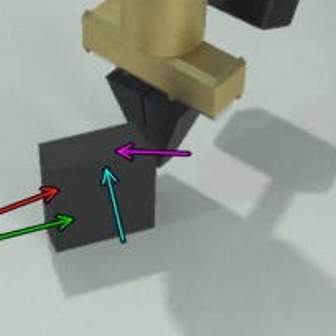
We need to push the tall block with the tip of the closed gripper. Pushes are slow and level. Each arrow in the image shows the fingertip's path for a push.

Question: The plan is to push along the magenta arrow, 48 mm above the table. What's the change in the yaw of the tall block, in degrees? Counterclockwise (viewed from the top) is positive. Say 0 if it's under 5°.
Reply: 32
